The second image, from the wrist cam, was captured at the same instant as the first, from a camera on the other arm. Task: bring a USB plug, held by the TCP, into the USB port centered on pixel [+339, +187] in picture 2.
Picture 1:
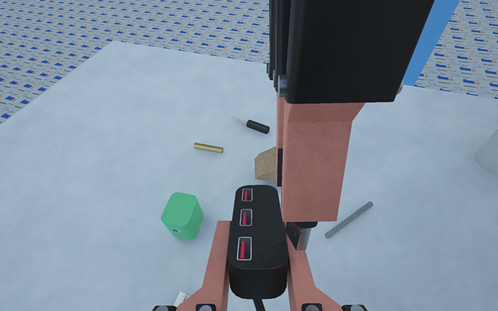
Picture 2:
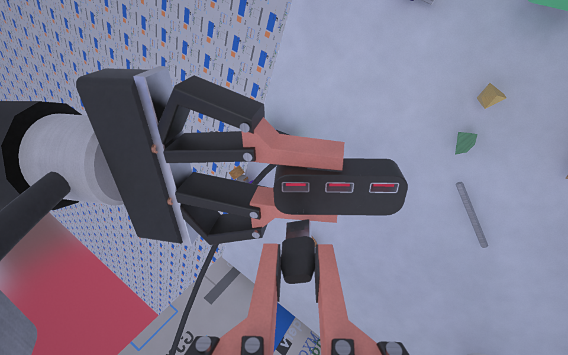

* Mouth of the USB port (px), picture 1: (246, 217)
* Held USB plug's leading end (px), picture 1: (295, 239)
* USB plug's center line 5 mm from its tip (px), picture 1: (297, 230)
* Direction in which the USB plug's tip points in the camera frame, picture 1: [-0.11, 0.91, 0.39]
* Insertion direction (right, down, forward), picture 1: [0.02, 0.92, 0.38]
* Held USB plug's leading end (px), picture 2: (298, 223)
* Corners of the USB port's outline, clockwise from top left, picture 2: (326, 183), (353, 183), (352, 191), (326, 191)
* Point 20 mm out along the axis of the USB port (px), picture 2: (345, 215)
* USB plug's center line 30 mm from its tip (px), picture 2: (297, 277)
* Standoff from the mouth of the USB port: 0.0025 m
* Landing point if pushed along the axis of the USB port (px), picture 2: (298, 220)
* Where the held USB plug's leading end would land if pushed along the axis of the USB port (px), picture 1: (294, 244)
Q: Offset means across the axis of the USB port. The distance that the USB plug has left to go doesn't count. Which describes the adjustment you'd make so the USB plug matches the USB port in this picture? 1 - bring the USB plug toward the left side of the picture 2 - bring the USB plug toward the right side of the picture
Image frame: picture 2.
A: 2
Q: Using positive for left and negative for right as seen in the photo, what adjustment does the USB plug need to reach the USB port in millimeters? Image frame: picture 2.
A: -21.4 mm
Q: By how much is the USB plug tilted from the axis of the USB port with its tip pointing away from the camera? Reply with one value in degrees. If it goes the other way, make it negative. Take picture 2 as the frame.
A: -8
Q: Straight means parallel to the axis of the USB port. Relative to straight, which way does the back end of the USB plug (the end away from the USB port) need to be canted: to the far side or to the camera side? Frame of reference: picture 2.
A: Camera side
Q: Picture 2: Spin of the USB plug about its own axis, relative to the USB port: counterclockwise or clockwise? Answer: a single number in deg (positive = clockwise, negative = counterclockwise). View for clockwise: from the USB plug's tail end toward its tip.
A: -16
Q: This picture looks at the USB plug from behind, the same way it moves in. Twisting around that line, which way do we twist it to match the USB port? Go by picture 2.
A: Clockwise.
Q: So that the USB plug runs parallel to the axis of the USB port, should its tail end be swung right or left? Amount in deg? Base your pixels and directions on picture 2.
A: Right, 2°
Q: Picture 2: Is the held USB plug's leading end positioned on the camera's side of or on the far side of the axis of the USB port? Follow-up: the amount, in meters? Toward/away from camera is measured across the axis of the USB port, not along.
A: Far side, 0.0186 m
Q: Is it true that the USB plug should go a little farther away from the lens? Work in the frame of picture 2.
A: No
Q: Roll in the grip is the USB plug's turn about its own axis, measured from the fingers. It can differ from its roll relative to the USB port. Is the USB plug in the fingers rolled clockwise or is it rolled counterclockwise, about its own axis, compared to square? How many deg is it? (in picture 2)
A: Counterclockwise, 16°
